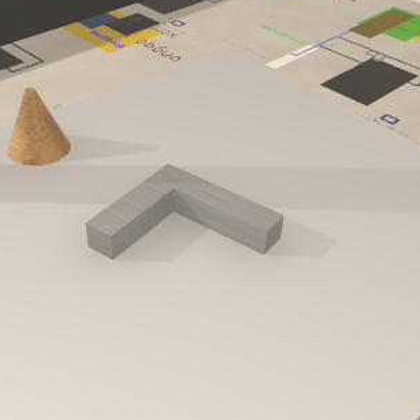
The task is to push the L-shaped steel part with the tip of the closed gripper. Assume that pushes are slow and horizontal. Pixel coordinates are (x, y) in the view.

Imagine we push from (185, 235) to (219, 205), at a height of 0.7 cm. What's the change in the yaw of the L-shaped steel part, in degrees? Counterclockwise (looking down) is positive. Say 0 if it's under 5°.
22
